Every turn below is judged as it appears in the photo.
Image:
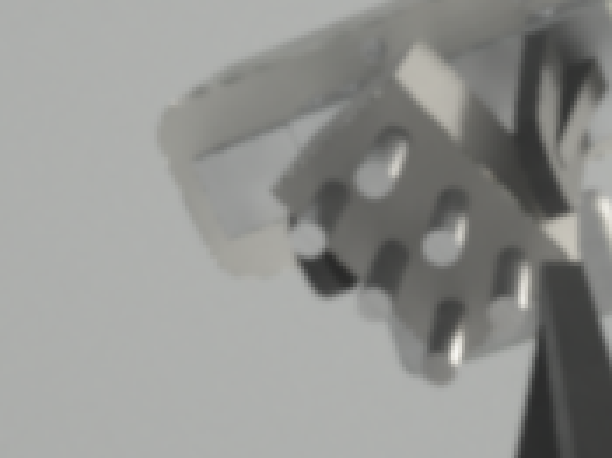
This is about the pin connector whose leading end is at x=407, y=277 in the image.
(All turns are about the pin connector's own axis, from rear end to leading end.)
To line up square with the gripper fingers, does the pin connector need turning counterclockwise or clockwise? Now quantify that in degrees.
21° clockwise
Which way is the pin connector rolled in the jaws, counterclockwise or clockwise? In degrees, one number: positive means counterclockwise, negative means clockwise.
+21
